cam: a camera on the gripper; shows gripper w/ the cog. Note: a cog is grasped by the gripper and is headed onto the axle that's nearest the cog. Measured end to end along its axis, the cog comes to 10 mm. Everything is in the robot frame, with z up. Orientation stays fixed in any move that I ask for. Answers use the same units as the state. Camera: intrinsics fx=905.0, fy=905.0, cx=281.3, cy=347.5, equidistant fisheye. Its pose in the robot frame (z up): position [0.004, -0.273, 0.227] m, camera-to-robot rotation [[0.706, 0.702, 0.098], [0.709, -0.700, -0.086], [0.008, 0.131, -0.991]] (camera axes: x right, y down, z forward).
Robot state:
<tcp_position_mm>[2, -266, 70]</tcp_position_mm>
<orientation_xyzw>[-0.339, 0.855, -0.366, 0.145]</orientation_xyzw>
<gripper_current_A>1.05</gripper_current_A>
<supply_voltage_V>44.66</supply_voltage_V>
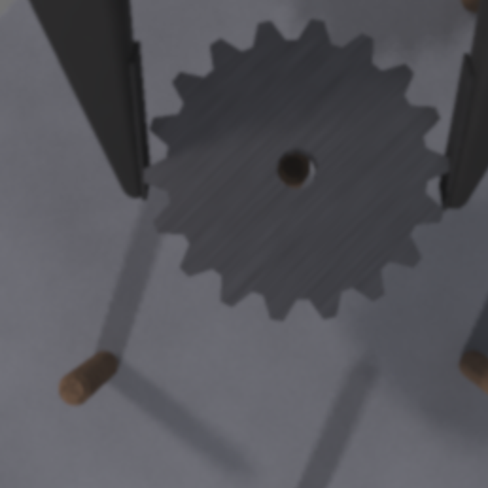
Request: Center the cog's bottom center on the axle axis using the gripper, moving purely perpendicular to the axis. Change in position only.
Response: [-1, 1, 0]
